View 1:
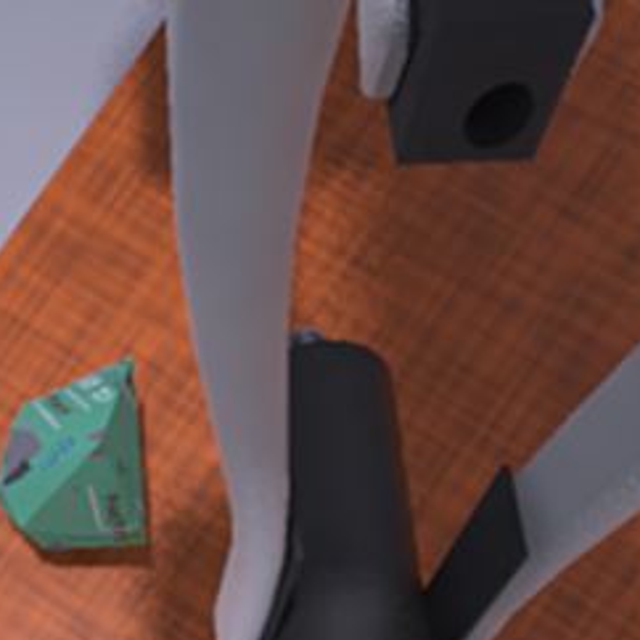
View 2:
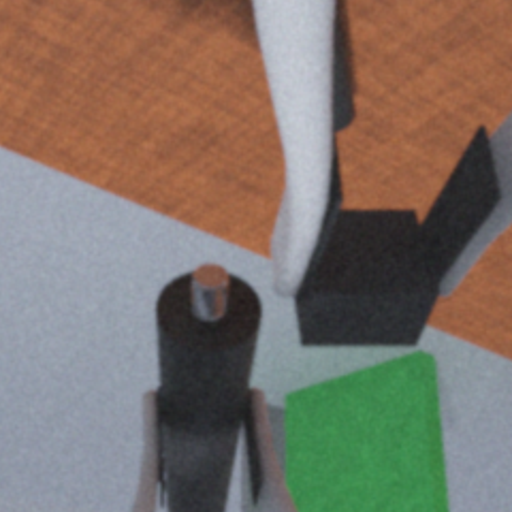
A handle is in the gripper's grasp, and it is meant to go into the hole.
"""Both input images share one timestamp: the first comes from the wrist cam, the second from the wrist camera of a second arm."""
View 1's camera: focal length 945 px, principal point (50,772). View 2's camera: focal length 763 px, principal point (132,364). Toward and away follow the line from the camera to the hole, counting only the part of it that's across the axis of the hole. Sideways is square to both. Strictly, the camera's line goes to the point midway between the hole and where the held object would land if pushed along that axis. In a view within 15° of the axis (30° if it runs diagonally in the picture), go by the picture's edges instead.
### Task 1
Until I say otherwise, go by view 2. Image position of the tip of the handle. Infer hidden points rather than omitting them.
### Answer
(210,274)

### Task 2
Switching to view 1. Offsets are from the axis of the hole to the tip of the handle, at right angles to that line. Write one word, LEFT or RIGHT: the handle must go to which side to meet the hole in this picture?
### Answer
RIGHT

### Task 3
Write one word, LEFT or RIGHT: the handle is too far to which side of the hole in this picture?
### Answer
LEFT

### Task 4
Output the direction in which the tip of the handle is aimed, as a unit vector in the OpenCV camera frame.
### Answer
[-0.01, -0.93, 0.37]

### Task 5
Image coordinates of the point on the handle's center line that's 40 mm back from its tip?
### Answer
(329,565)

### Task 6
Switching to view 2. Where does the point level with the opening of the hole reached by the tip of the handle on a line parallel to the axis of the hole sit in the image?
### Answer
(215,218)

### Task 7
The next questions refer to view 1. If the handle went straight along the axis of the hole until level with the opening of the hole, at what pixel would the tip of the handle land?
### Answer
(291,269)

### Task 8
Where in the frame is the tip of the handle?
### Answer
(300,347)

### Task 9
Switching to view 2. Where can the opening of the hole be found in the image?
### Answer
(353,306)

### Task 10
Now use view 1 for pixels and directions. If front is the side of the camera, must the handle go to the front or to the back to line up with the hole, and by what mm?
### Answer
To the front, 12.4 mm.

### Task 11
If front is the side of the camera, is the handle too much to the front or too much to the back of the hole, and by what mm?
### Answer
Too much to the back, 12.4 mm.

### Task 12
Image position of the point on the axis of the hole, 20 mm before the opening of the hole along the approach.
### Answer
(522,220)

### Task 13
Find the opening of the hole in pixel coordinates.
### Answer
(498,116)

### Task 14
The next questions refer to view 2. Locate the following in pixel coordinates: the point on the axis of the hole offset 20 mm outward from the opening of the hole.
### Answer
(332,370)

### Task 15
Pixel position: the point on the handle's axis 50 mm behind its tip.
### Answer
(202,401)
